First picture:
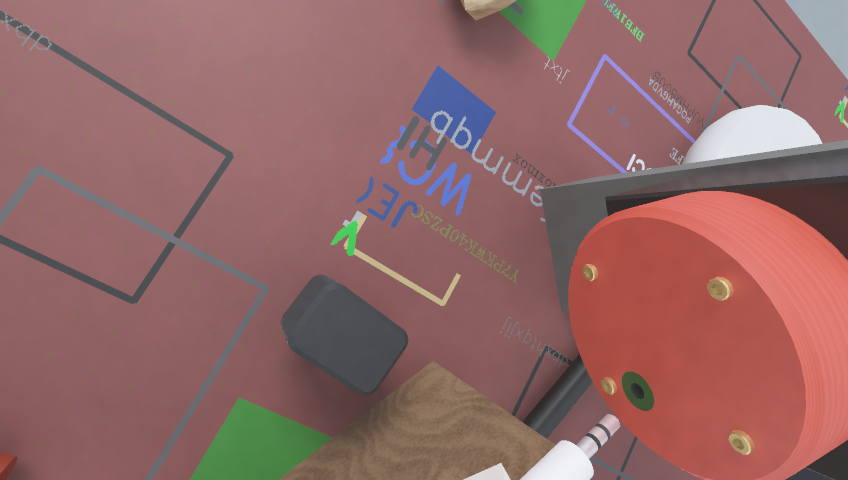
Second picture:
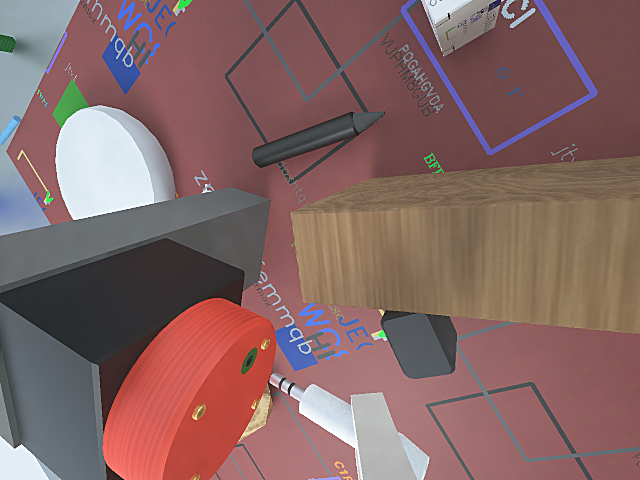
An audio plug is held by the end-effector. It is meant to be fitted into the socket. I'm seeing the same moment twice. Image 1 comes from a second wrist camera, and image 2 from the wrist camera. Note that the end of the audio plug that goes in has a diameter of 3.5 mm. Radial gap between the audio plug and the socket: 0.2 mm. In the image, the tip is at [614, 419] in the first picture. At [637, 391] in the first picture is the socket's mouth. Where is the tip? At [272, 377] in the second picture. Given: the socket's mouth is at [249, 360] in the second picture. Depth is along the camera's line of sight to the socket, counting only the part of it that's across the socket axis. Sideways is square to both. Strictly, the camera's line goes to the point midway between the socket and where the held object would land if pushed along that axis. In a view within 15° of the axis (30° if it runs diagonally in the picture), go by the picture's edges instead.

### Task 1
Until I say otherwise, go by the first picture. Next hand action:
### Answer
Swing the audio plug's rear end 14 deg toward the top of the picture and 4 deg to the far side, pivoting on its tip. Move the audio plug 3 mm toward the top of the picture and 2 mm to the far side. Then slide it straight in.
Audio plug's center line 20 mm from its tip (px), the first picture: [556, 478]
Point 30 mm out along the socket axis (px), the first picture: [530, 439]
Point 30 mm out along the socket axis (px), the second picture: [330, 403]
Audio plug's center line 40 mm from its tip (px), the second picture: [392, 449]
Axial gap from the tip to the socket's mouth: 11 mm
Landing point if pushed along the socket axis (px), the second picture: [244, 362]
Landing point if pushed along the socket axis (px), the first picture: [649, 403]

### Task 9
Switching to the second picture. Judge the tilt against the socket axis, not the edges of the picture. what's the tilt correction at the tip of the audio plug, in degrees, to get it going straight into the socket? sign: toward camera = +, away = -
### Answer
+14°

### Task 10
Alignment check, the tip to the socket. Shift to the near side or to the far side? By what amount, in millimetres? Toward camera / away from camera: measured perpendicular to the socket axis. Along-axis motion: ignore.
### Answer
Far side, 3 mm

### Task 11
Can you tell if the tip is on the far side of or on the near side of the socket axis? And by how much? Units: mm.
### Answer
Near side, 3 mm
